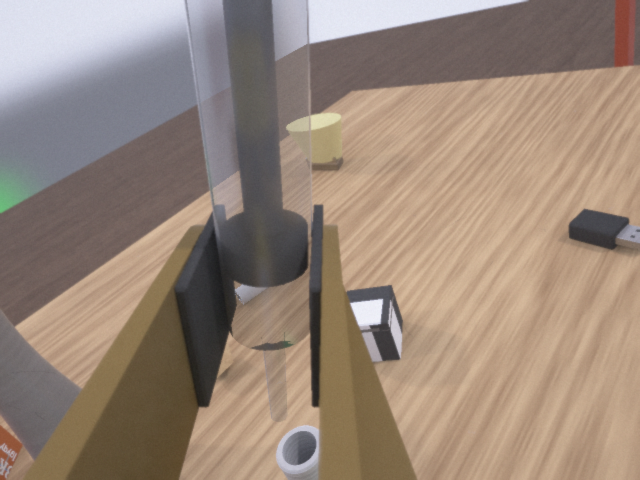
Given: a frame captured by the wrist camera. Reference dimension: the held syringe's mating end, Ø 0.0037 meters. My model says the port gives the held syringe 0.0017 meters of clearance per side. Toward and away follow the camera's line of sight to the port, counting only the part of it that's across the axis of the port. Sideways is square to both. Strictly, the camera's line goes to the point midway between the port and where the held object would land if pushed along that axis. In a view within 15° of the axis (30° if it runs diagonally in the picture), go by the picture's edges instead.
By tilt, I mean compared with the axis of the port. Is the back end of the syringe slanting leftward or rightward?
It slants rightward.
